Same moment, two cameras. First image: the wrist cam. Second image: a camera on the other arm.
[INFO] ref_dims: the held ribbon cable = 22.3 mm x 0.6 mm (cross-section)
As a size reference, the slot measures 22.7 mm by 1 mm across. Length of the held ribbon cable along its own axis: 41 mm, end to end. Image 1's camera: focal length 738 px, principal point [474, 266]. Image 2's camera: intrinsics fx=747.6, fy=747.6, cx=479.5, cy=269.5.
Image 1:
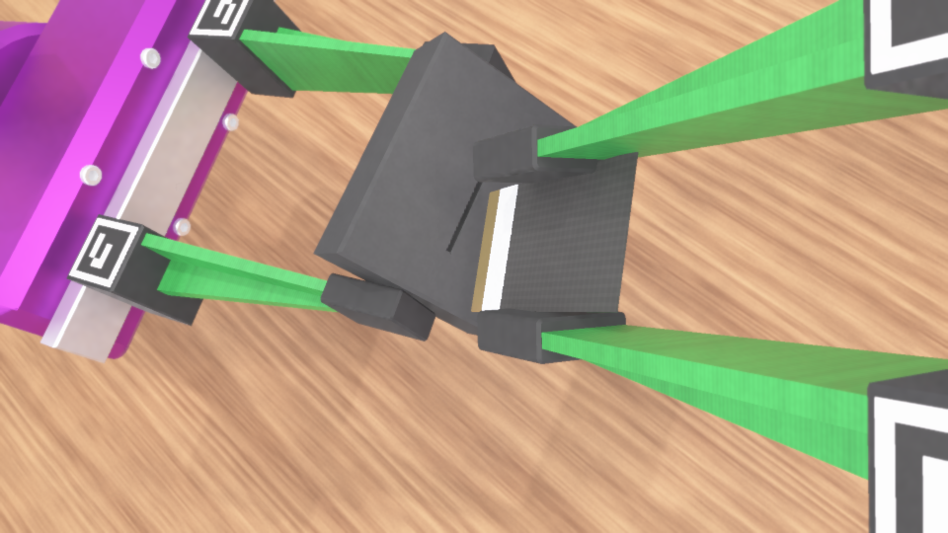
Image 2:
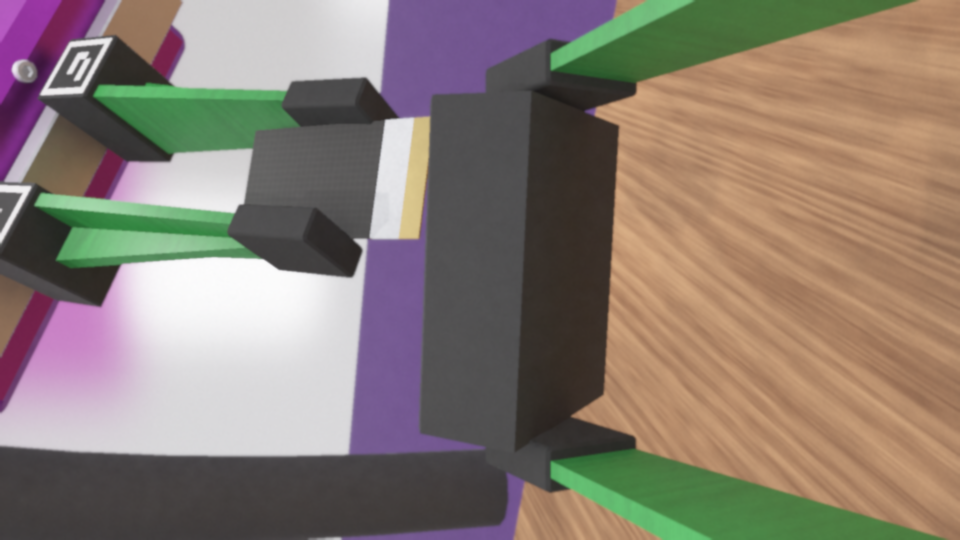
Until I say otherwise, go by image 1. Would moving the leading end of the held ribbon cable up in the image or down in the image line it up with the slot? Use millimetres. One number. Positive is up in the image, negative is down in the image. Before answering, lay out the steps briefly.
Leading end at [481, 251], slot at [472, 201]
Gap along the axis ≈ 12.4 mm
Pushed straight in, it lands at [451, 252]
Its miss has a component of 49.1 px down in the image
Scale that way ≈ 5.03 px/mm
Offset = 49.1 / 5.03 = 9.8 mm
Final answer: 9.8

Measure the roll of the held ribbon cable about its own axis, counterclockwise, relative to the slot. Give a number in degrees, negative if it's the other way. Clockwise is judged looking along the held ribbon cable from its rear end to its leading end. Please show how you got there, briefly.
Across its leading end, its midline runs from [472, 309] to [490, 194]
Matched to the slot, that would run from [459, 304] to [503, 200]
So it's rolled about 15° counterclockwise
Final answer: 15

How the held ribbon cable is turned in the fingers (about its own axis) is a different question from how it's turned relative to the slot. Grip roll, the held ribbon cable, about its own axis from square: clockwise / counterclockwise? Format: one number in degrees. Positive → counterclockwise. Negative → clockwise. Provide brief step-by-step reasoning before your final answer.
Across its leading end, its midline runs from [472, 309] to [490, 194]
Square in the fingers, that would run from [485, 310] to [478, 193]
So it's rolled about 14° clockwise
Final answer: -14

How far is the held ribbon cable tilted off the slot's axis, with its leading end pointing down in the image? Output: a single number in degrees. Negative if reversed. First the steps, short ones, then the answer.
Leading end at [481, 251]
30 mm back along its center line: [578, 237]
If it were straight, that would be at [579, 249]
The difference has a component of 12.6 px up in the image
At about 6.81 px/mm, that's 12.6 / 6.81 = 1.9 mm
Its rear end leans asin(1.9 / 30) = 4° that way, so its leading end points down in the image
Final answer: 4

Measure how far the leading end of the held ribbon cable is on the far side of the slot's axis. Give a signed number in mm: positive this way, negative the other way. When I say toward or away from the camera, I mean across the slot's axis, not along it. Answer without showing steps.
-5.6
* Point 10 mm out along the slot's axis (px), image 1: [497, 197]
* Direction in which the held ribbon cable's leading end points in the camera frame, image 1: [-0.47, 0.05, 0.88]
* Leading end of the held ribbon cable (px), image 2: [426, 177]
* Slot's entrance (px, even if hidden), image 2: [485, 245]
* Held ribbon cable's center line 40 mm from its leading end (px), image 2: [251, 183]
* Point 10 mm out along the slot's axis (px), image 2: [434, 241]
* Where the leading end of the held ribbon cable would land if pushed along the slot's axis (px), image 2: [489, 178]

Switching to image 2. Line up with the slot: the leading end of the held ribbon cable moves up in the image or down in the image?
Down

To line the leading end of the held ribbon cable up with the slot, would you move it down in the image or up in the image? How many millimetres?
Down, 11.2 mm
